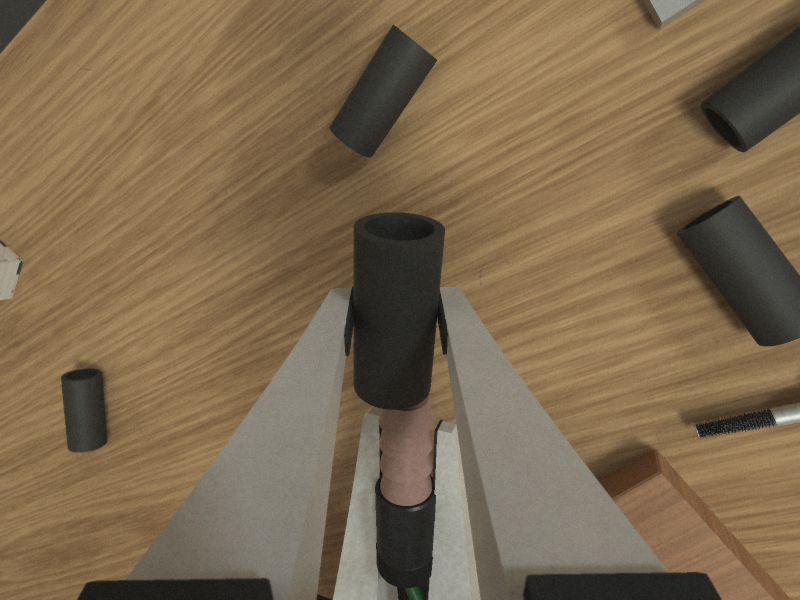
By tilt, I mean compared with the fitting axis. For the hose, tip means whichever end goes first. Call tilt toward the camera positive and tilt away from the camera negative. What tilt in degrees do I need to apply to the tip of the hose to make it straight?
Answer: +5.2°
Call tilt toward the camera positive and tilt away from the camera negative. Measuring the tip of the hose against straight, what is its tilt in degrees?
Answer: -5.2°
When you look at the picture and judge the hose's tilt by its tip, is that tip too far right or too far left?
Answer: The tip is too far left.
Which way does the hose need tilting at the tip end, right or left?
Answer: Right
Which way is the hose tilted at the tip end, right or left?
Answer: Left
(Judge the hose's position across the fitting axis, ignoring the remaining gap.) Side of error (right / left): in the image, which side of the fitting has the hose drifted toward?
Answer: Left
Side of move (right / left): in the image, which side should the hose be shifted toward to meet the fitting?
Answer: Right
